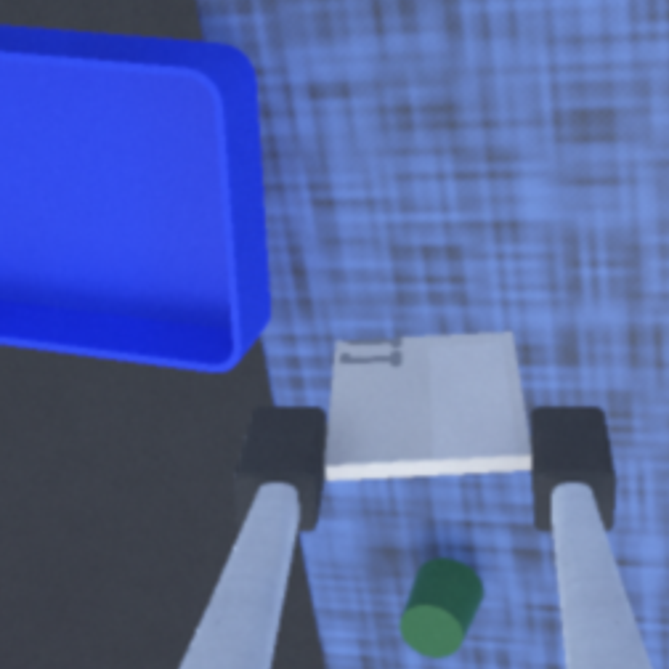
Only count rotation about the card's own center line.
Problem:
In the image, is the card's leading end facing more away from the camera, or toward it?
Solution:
Away
